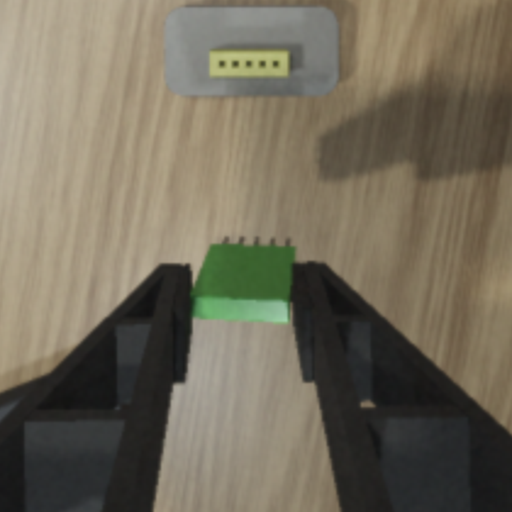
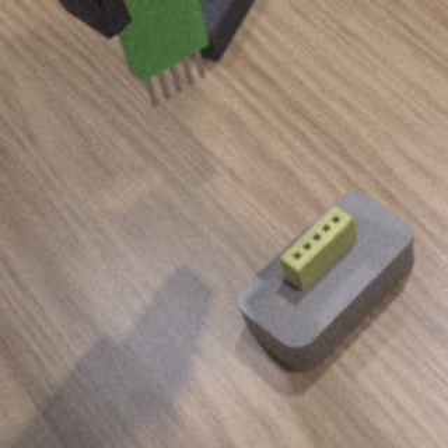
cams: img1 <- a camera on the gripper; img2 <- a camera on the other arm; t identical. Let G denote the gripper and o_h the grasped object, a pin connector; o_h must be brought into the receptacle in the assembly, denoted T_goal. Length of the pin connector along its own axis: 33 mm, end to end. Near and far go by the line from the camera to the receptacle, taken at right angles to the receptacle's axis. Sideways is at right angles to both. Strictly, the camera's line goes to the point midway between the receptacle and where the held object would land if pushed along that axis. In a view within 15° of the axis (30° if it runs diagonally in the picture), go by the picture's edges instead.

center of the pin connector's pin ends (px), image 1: (257, 239)
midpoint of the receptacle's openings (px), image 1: (249, 64)
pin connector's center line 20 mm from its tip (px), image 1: (247, 278)
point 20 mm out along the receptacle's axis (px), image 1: (251, 72)
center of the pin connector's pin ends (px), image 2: (179, 91)
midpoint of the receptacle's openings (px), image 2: (316, 237)
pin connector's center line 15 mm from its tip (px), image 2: (163, 32)
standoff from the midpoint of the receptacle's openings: 26.4 mm
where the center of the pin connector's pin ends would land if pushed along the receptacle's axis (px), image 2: (209, 165)
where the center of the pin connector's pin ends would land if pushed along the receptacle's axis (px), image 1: (253, 207)
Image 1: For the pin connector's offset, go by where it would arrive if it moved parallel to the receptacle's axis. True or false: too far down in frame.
True
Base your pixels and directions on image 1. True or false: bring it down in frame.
False
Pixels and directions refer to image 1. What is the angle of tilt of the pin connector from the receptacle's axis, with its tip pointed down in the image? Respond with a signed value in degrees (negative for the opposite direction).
-5
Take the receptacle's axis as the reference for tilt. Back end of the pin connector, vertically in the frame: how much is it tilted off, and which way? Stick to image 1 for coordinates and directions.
5°, down
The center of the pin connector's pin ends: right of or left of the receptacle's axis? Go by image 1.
right
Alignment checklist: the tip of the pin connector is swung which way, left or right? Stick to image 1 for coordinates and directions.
right
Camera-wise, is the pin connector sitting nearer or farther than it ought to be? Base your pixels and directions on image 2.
farther
